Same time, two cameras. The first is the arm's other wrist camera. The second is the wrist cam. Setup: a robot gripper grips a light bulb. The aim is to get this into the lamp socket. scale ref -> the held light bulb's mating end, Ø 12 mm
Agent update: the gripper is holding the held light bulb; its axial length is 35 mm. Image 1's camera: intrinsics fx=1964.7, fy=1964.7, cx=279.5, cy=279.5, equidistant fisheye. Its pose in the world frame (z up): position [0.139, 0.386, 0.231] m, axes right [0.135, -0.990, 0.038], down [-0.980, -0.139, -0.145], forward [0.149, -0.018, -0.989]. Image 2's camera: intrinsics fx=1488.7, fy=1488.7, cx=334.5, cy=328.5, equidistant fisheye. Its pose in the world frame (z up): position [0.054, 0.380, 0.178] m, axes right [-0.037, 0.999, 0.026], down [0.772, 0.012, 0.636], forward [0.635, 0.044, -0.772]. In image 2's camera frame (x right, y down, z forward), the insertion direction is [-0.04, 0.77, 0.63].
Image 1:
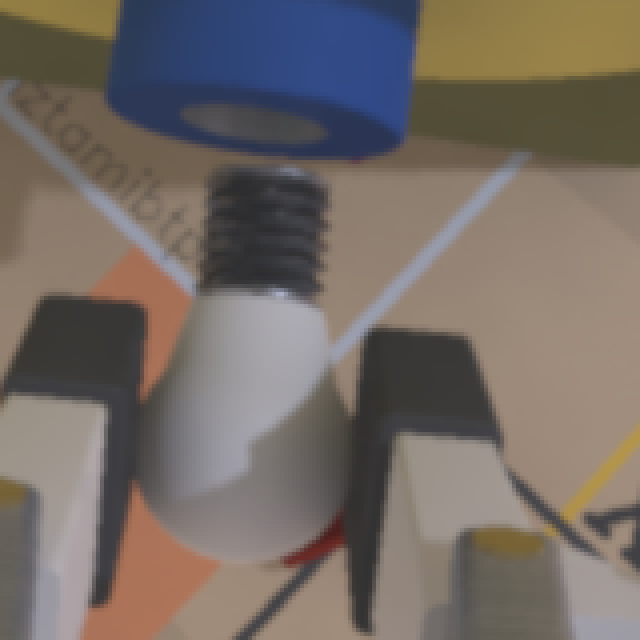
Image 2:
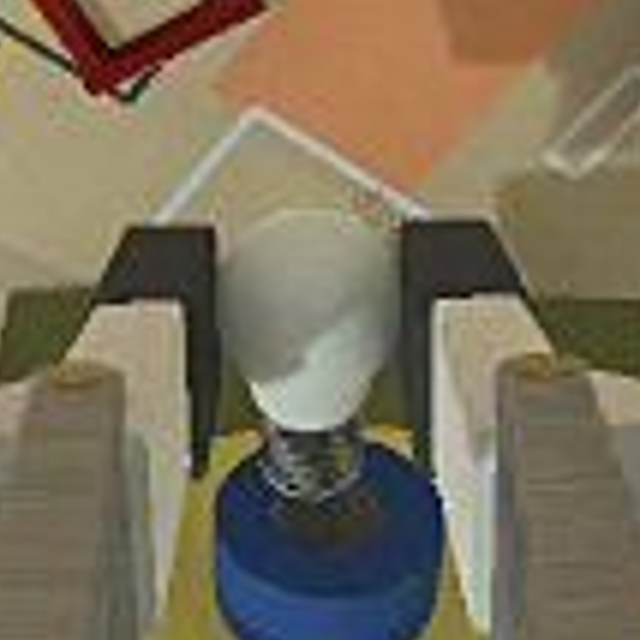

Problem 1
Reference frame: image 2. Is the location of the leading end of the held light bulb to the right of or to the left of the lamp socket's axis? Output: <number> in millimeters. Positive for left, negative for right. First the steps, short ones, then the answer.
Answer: Leading end at (311, 462), lamp socket at (329, 511)
Gap along the axis ≈ 4.1 mm
Pushed straight in, it lands at (310, 487)
Its miss has a component of 20.1 px left
Scale that way ≈ 8.64 px/mm
Offset = 20.1 / 8.64 = 2.3 mm
So: 2.3
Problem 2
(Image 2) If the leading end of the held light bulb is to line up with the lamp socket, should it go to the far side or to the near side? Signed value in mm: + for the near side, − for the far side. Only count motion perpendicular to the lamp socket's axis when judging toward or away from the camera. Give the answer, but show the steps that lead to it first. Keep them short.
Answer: Image 2: leading end at (311, 462), lamp socket at (329, 511)
Image 1: leading end at (269, 180), lamp socket at (253, 124)
Let g be the gap along the axis, d the offset away from image 2's camera, and s the offset to the right in image 2
s ≈ -2.3 mm
In image 2 it looks 5.5 mm out along the axis: 0.69 g + 0.72 d + 0.01 s = 5.5
In image 1 it looks 4.8 mm out along the axis: 0.97 g + 0.22 d - 0.01 s = 4.8
Solving: g = 4.1 mm, d = 3.8 mm
So: 3.8
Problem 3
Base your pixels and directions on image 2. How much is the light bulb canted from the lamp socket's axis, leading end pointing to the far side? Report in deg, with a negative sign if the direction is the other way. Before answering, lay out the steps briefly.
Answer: Leading end at (311, 462)
30 mm back along its center line: (307, 265)
If it were straight, that would be at (319, 252)
The difference has a component of 13.3 px to the near side
At about 5.91 px/mm, that's 13.3 / 5.91 = 2.3 mm
Its back end leans asin(2.3 / 30) = 4° that way, so its leading end points to the far side
So: 4
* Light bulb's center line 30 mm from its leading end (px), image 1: (237, 509)
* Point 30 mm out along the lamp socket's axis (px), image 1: (206, 458)
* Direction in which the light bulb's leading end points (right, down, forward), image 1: [0.09, -0.97, 0.22]
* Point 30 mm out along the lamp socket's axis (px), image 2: (339, 307)
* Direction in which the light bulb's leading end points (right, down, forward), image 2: [0.00, 0.72, 0.69]
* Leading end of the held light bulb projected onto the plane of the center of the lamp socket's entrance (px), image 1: (276, 137)
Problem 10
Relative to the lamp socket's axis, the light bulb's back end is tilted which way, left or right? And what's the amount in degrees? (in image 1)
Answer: Right, 2°
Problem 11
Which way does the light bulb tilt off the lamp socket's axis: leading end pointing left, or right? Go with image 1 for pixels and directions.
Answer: Left
